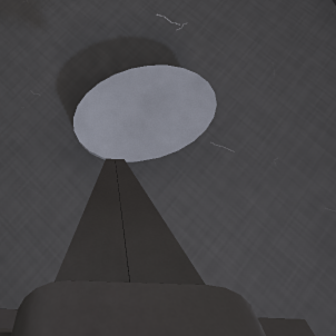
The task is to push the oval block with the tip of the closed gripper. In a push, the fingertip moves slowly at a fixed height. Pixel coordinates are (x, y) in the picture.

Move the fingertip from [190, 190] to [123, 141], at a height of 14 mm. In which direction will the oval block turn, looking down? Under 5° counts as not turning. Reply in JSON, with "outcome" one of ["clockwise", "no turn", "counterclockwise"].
{"outcome": "clockwise"}
